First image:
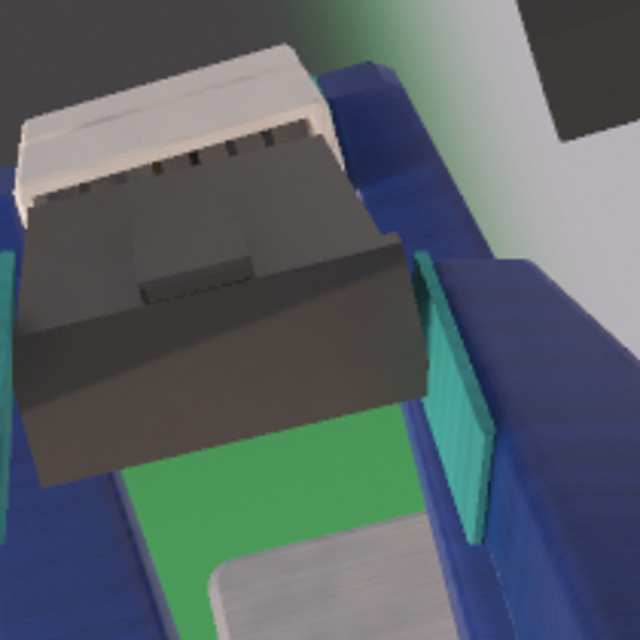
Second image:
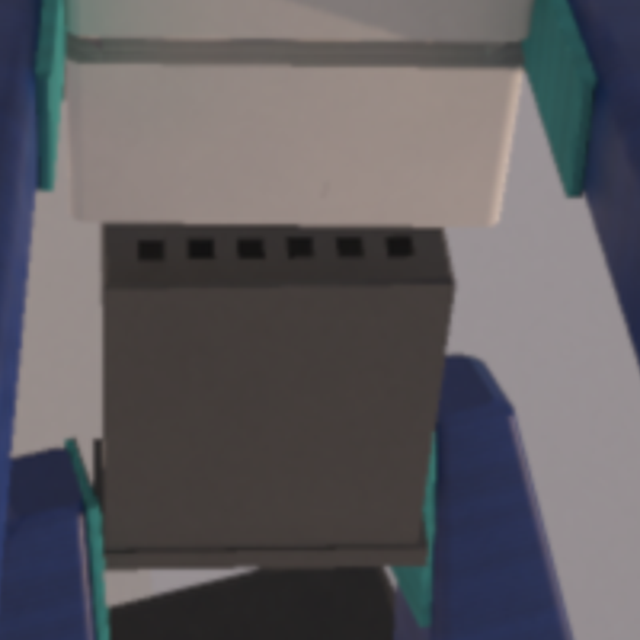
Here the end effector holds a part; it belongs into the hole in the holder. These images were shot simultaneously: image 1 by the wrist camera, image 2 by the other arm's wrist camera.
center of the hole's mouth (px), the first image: [188, 213]
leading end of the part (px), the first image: [188, 226]
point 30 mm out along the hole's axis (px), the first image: [218, 351]
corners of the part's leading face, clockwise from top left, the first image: [27, 206], [321, 132], [348, 247], [58, 318]
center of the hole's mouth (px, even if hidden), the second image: [278, 154]
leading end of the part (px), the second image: [273, 229]
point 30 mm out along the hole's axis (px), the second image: [257, 473]
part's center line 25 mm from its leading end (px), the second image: [256, 481]
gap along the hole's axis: 8 mm
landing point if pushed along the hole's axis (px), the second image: [279, 139]
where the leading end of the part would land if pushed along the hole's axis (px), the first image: [182, 198]
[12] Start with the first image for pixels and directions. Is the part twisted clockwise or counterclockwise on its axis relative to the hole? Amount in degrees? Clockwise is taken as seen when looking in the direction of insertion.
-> clockwise, 2 deg
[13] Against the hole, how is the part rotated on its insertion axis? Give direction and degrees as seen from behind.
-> Clockwise 2°
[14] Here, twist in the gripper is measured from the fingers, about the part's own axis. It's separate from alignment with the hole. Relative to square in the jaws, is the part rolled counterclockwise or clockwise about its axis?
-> counterclockwise
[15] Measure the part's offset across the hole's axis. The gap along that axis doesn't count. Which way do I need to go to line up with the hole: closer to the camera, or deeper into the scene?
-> Deeper into the scene.
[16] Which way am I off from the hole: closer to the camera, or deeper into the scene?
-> Closer to the camera.
